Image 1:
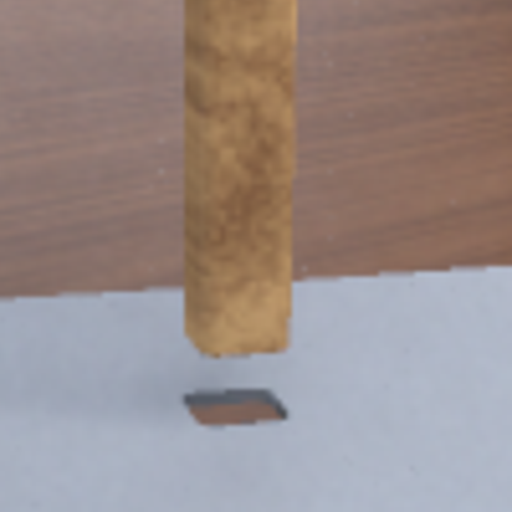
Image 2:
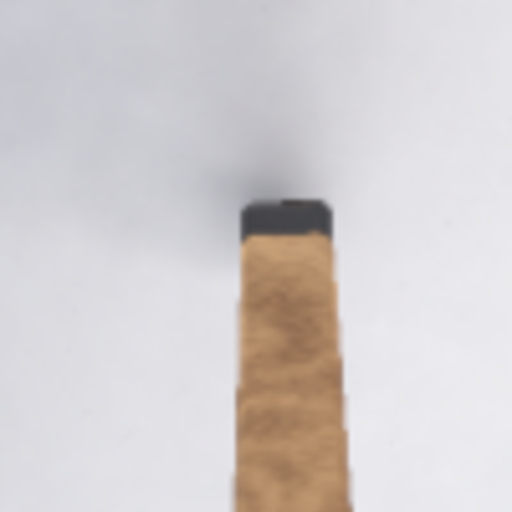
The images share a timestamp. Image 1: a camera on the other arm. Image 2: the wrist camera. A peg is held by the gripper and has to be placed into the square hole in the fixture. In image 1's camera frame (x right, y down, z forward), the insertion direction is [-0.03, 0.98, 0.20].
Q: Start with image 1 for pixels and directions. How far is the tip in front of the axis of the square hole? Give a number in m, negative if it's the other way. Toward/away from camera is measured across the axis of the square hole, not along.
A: 0.000

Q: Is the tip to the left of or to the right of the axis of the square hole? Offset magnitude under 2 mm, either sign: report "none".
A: none

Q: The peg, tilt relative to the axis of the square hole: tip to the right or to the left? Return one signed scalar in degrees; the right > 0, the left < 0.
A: 0

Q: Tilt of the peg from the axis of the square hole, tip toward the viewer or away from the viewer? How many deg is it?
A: 0°

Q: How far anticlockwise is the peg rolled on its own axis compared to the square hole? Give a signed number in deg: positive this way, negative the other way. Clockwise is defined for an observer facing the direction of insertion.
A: 0
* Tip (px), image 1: (236,340)
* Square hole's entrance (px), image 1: (235,407)
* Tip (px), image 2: (288,276)
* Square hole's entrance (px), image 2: (287,244)
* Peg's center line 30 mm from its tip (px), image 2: (291,448)
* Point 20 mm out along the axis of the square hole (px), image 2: (290,345)
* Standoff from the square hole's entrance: 0.007 m
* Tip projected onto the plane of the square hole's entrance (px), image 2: (287,244)
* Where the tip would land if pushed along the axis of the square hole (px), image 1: (235,407)
